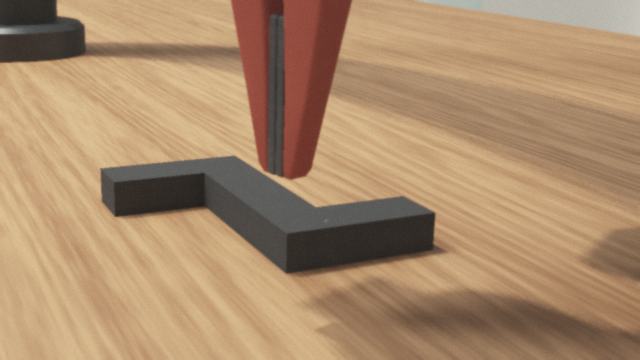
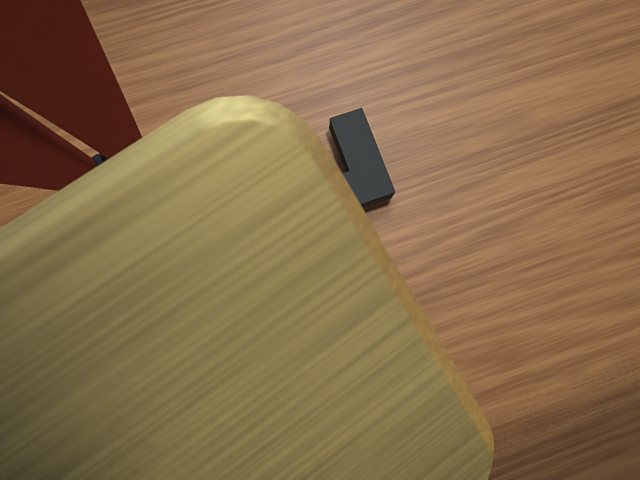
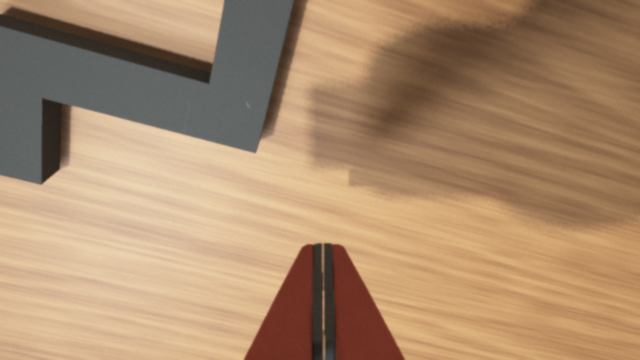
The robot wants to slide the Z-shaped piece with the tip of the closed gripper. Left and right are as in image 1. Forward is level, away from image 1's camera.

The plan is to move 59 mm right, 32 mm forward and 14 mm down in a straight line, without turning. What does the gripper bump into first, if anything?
Nothing
